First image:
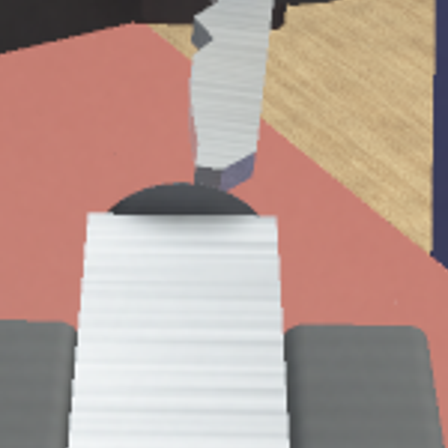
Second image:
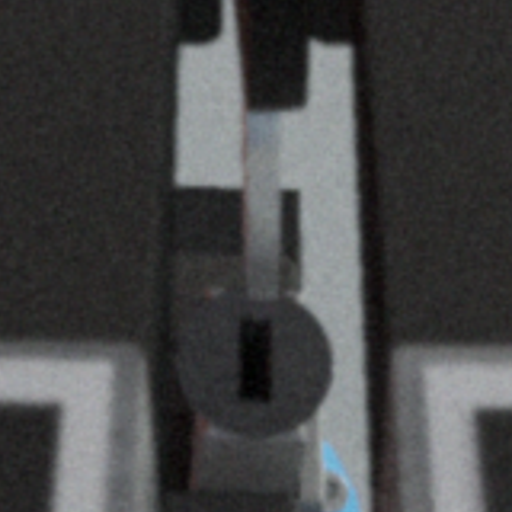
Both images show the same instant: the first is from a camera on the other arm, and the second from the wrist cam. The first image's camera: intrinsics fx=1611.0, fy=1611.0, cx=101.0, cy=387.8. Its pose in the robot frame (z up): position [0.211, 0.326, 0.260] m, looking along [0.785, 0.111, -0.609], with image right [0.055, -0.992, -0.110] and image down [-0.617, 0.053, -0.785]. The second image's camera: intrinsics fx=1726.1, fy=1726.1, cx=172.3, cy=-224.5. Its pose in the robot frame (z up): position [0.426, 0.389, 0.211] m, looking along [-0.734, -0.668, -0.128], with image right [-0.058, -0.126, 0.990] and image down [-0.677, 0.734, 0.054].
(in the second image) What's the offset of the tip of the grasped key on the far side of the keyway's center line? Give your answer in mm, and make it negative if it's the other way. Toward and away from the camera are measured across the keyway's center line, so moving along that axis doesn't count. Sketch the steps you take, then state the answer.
The second image: tip at (262, 288), keyway at (254, 360)
The first image: tip at (207, 180), keyway at (181, 260)
Let g be the gap along the axis, d the offset away from the second image's camera, and s the offset to the right in the second image
s ≈ -0.1 mm
In the second image it looks 5.0 mm out along the axis: 0.4 g + 0.92 d = 5.0
In the first image it looks 5.4 mm out along the axis: 0.62 g + 0.1 d + 0.78 s = 5.4
Solving: g = 8.6 mm, d = 1.7 mm
Answer: 1.7
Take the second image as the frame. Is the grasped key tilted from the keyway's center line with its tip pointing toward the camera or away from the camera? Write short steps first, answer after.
If it were straight, the grasped key would be seen about 26° from end-on
It's seen about 31° from end-on
Its tail end leans 31 - 26 = 5° away from the camera, so its tip points toward the camera
Answer: Toward
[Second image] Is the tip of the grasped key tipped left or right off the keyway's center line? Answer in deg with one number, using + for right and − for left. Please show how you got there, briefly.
Tip at (262, 288)
30 mm back along its center line: (259, 32)
If it were straight, that would be at (291, 67)
The difference has a component of 35.9 px left
At about 16.31 px/mm, that's 35.9 / 16.31 = 2.2 mm
Its tail end leans asin(2.2 / 30) = 4° that way, so its tip points right
Answer: 4
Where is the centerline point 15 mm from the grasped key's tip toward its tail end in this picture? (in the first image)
(223, 76)
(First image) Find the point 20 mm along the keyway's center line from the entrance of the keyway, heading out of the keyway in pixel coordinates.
(184, 92)
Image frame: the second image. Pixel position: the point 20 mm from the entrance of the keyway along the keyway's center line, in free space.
(271, 237)
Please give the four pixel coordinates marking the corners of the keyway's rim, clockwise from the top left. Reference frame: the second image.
(238, 318), (271, 320), (271, 403), (237, 401)
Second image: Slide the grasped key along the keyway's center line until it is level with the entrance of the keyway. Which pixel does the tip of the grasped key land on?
(255, 339)
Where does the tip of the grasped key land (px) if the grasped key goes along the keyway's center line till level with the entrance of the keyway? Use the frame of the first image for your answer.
(207, 259)
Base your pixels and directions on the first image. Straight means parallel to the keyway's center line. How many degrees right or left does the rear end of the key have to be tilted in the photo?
5° left.
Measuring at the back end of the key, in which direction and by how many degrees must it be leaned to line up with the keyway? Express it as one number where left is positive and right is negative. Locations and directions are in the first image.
+5°
